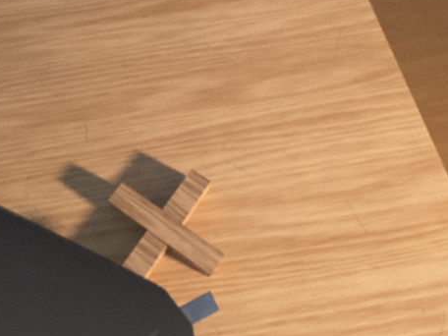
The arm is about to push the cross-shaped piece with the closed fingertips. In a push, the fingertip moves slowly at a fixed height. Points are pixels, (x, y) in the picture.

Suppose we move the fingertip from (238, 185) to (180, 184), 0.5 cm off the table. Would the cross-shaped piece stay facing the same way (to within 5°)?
No
